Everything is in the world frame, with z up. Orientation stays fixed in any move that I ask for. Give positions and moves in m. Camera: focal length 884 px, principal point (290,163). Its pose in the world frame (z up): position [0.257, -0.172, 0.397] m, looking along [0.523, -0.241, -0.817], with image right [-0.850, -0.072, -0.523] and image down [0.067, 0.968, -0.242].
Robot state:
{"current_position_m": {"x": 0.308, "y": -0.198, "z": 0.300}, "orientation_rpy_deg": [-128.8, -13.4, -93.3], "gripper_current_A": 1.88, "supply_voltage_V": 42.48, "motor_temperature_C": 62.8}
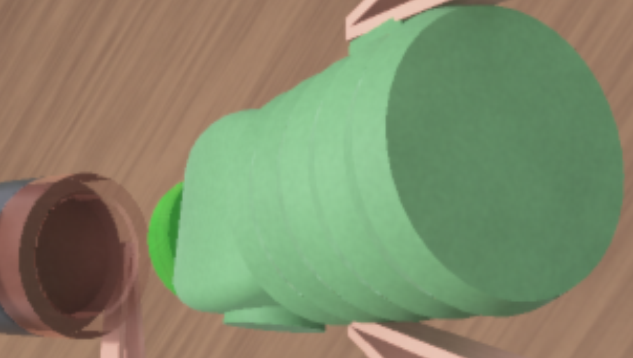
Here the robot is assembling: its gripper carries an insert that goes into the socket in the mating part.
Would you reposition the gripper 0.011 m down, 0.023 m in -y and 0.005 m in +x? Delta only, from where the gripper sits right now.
{"x": 0.005, "y": -0.023, "z": -0.011}
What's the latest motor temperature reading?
62.8 C
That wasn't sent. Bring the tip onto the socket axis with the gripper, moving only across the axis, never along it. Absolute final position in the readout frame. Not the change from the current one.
{"x": 0.308, "y": -0.196, "z": 0.300}
